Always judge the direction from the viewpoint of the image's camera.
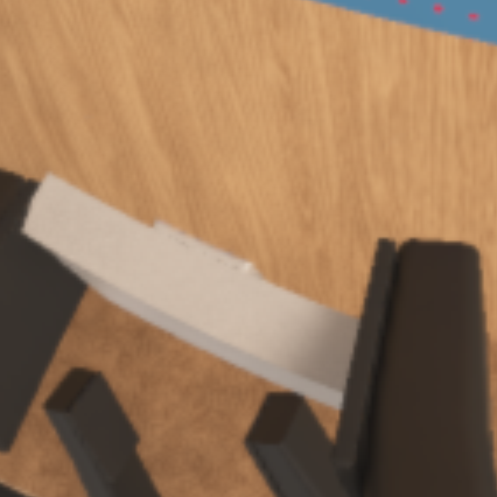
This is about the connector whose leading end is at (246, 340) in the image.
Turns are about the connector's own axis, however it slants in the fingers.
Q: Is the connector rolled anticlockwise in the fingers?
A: no
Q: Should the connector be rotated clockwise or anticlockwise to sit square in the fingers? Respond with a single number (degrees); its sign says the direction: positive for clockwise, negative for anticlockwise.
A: -15
